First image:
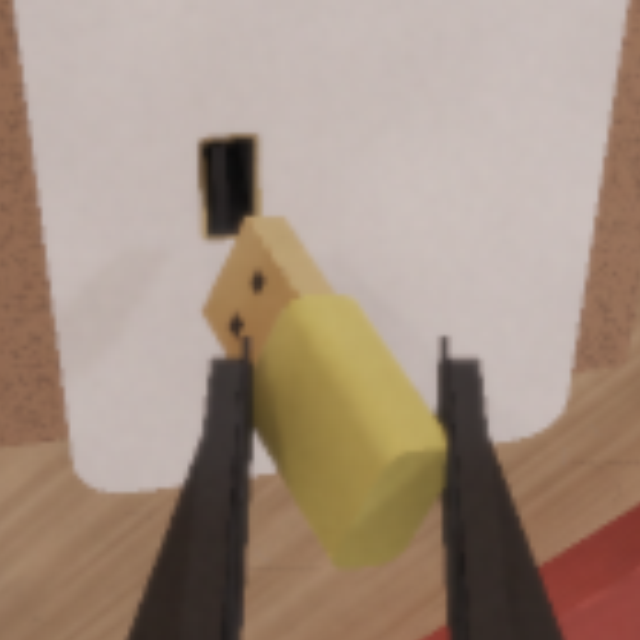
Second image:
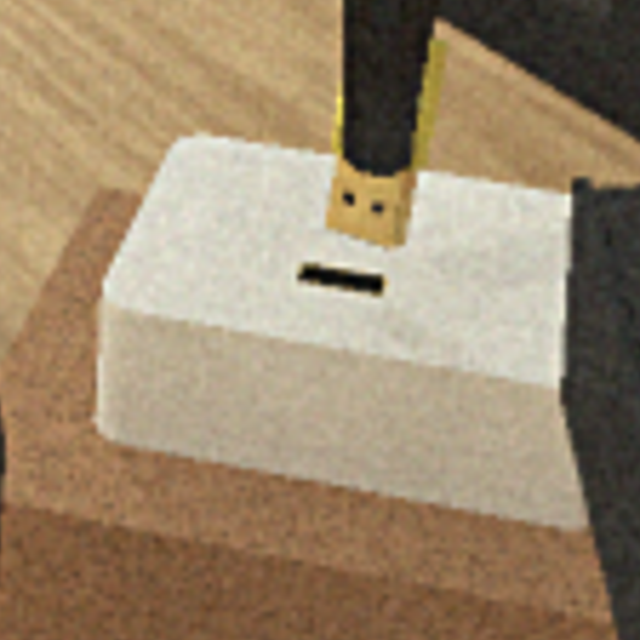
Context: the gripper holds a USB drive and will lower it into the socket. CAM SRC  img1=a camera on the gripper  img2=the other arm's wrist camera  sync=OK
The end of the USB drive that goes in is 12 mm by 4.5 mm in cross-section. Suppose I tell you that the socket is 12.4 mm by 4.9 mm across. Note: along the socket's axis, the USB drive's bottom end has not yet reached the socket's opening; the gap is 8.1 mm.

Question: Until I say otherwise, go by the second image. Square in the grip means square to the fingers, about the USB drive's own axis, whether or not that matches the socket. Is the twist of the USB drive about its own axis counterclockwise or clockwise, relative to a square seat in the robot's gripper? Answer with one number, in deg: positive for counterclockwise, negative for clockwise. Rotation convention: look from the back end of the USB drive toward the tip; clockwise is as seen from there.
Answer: -26
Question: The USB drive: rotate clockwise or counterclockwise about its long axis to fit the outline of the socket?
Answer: Counterclockwise
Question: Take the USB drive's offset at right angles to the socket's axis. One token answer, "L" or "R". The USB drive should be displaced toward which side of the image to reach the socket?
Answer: L
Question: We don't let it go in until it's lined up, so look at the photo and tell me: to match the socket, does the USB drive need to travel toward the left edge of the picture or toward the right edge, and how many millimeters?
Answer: Toward the left edge, 2.5 mm
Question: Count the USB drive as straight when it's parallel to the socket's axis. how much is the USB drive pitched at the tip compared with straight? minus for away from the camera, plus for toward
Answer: +16°
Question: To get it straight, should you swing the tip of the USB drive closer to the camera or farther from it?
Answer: farther
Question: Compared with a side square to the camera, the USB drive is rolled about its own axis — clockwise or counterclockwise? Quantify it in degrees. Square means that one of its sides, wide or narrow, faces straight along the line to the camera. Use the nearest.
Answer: Hard to tell from this view: probably between 32° clockwise and 0°. A closer look or another angle would help.
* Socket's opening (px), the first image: (230, 188)
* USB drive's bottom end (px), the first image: (242, 264)
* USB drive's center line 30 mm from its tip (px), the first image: (388, 498)
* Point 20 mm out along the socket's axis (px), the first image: (260, 336)
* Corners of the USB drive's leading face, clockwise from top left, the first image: (245, 213), (286, 215), (238, 312), (198, 311)
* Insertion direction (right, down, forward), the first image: [-0.18, -0.63, 0.75]
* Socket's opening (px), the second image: (342, 279)
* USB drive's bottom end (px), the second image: (364, 237)
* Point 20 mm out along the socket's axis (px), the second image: (356, 165)
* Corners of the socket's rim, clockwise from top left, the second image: (305, 264), (384, 278), (380, 294), (299, 280)
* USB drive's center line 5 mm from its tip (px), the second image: (370, 205)
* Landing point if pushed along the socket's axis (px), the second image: (358, 282)
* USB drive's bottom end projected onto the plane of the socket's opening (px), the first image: (230, 207)
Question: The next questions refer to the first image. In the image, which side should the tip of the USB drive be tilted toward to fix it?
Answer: Right
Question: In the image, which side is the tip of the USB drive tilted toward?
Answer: Left
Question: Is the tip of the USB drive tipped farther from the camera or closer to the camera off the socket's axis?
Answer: Closer
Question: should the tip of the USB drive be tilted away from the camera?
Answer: yes
